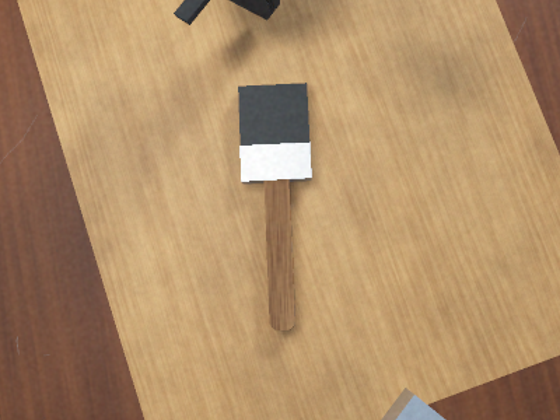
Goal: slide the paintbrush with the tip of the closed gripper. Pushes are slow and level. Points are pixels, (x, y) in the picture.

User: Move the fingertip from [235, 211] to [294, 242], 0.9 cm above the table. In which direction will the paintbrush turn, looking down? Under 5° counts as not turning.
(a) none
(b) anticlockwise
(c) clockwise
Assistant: b
